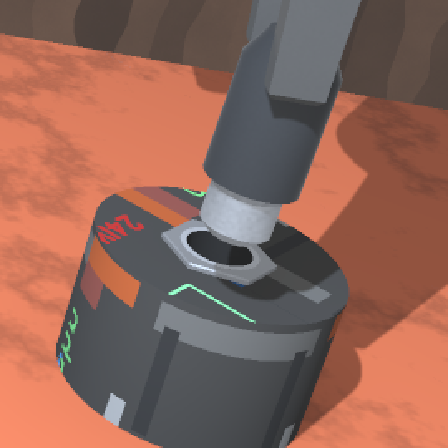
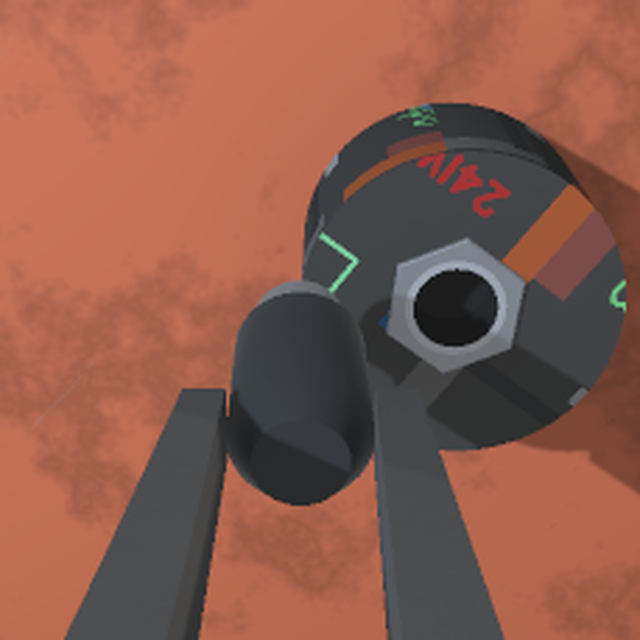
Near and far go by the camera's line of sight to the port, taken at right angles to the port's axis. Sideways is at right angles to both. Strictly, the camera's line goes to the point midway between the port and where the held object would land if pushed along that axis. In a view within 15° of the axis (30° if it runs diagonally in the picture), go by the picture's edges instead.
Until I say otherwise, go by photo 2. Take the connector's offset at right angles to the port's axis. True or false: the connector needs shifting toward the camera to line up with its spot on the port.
False
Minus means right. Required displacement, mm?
-29.5 mm
